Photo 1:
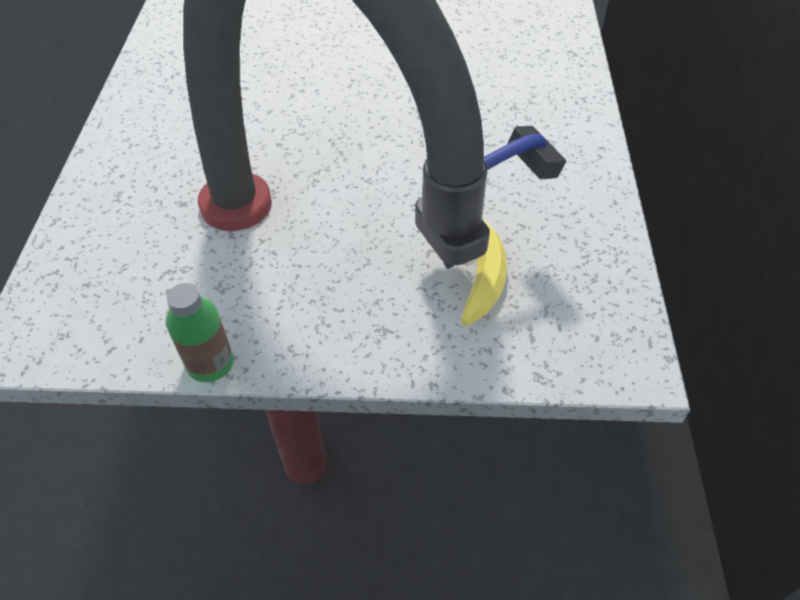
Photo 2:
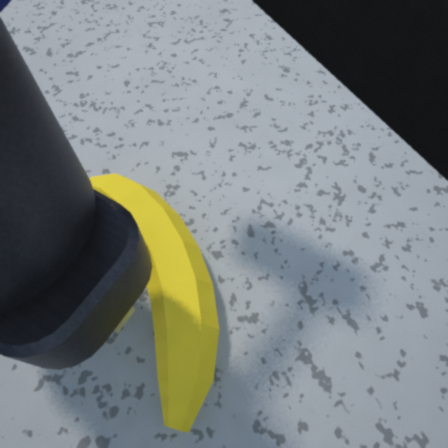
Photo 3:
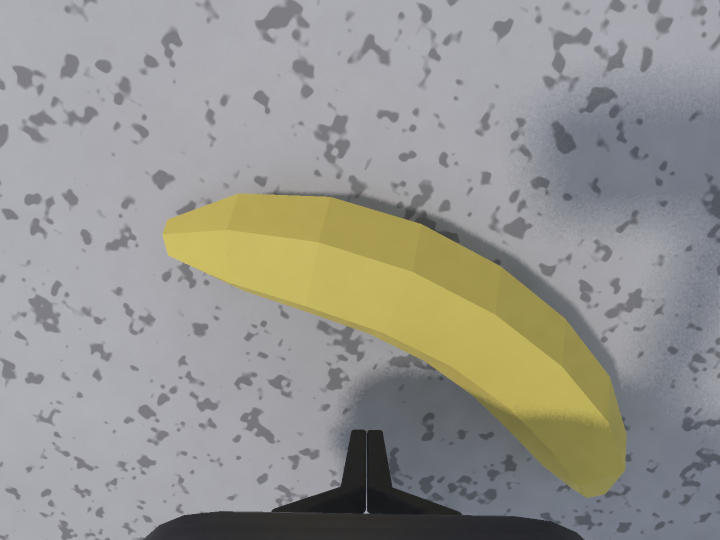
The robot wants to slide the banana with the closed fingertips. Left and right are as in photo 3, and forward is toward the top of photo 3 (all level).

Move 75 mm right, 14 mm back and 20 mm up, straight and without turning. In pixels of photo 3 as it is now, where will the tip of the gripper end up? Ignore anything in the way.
[644, 539]

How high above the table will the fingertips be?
33 mm

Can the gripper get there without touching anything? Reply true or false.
true

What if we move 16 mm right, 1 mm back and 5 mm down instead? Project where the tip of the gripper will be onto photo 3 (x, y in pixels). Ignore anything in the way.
[416, 436]
